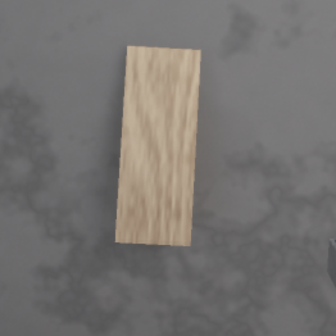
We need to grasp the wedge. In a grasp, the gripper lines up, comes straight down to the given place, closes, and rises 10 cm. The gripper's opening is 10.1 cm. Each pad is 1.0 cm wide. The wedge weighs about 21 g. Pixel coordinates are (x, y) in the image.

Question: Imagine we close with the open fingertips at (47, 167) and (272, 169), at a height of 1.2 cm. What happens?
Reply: It's held firmly, and lifts cleanly.
